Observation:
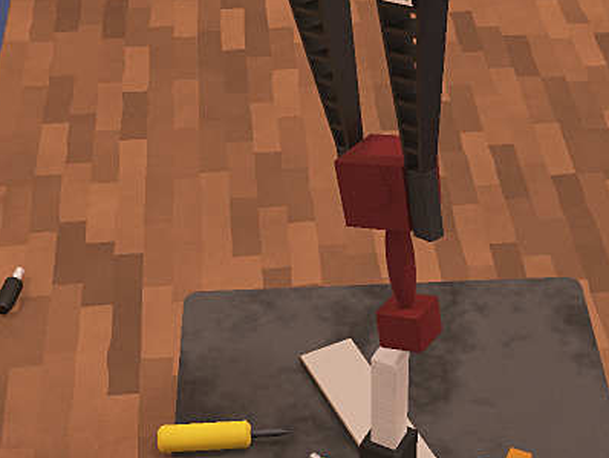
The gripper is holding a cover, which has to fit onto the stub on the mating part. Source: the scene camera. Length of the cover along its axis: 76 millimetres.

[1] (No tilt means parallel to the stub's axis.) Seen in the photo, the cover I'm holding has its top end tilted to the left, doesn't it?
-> Yes
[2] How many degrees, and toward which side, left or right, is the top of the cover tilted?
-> 8 degrees, left
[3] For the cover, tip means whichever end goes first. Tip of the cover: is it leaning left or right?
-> Right.
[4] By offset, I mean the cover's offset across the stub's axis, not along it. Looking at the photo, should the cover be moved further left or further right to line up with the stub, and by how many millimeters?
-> Further left, 7.9 mm
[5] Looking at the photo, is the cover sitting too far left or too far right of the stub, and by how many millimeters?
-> Too far right, 7.9 mm
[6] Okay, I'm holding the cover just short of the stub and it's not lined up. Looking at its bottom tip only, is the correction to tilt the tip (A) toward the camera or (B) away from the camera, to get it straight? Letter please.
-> B
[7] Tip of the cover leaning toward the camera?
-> Yes
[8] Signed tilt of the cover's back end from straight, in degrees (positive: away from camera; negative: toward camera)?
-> +16°
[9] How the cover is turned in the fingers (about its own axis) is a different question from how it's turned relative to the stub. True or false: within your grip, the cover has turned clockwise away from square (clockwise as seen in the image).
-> False
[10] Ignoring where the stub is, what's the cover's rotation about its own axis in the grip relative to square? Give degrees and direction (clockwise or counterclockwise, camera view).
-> 23° counterclockwise
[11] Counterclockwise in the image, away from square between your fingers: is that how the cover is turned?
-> Yes
